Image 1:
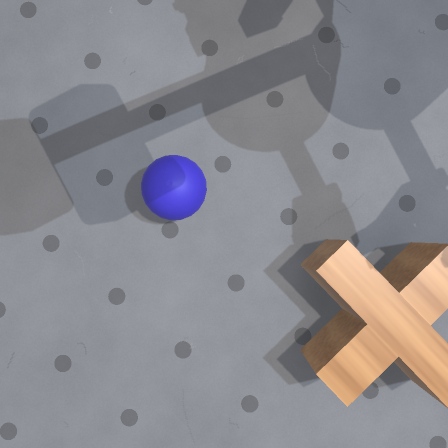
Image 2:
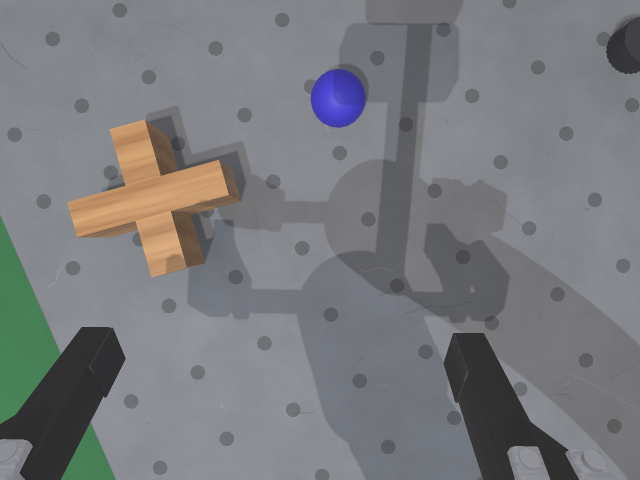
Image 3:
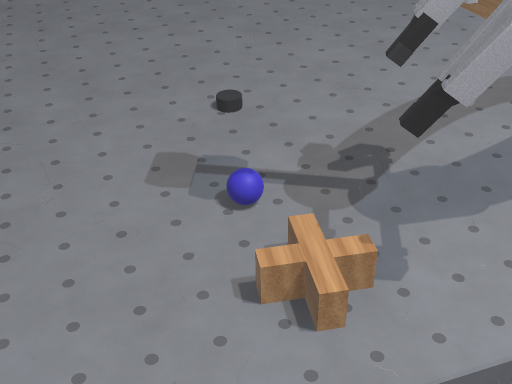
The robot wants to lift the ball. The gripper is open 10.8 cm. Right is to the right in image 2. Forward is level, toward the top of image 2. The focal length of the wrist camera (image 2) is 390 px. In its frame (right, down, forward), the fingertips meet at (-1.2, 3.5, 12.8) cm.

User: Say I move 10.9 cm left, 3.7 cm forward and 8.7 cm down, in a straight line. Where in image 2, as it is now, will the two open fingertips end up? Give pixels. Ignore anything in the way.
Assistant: (0, 235) and (198, 238)

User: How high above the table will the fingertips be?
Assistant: 3.5 cm

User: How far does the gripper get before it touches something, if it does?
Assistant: All the way

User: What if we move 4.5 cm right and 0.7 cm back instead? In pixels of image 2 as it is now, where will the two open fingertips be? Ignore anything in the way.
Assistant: (256, 364) and (582, 369)

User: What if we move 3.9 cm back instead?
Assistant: (119, 463) and (447, 467)

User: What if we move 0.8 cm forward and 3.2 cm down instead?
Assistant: (159, 303) and (421, 308)

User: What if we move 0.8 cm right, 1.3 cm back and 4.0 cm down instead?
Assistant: (185, 348) and (434, 352)

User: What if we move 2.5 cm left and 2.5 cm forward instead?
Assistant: (42, 266) and (372, 272)

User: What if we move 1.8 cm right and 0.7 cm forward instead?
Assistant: (174, 320) and (501, 326)
